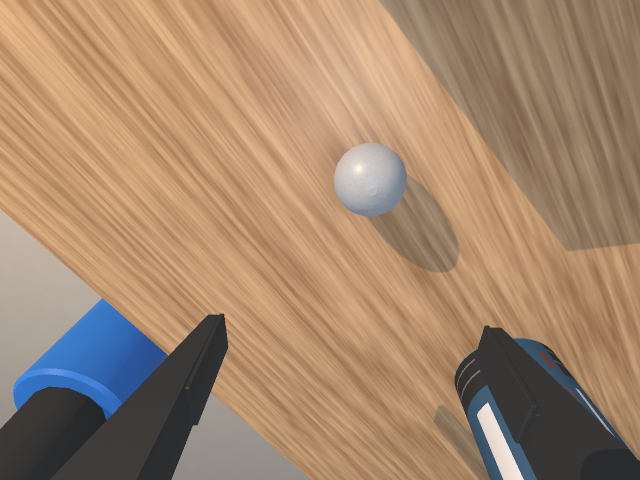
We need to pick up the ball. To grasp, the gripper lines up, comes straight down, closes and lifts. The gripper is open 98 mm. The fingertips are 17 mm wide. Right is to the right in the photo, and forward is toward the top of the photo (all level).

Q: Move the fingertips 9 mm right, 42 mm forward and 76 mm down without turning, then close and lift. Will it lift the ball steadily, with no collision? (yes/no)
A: yes

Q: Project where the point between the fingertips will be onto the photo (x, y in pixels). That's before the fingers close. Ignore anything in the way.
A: [366, 176]

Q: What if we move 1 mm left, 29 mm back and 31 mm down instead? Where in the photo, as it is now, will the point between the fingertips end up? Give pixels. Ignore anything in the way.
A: [344, 336]

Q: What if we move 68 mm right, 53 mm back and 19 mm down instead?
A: [480, 394]

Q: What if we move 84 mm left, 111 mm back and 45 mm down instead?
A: [215, 413]

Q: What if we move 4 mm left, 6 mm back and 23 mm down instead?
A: [340, 309]
